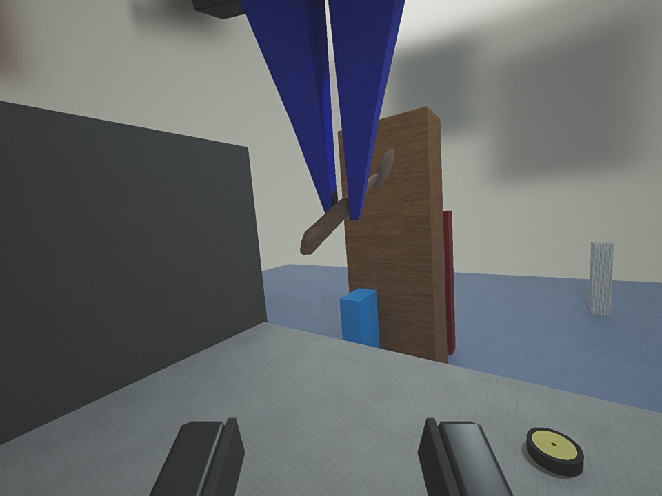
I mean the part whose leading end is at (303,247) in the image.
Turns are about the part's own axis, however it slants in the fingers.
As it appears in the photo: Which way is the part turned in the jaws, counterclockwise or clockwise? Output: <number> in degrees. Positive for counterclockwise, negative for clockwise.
-17
